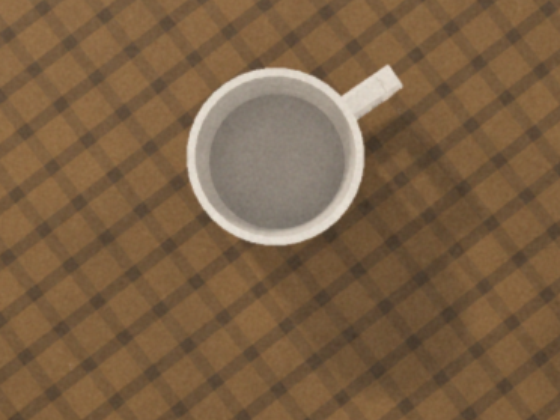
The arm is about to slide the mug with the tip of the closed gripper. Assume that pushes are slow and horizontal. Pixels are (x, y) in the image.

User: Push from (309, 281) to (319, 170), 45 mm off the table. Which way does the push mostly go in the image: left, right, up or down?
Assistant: up

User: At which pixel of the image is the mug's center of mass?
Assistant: (286, 152)

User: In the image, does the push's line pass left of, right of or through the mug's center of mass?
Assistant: Right of it

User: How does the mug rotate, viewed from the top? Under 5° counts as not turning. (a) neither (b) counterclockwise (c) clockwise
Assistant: b
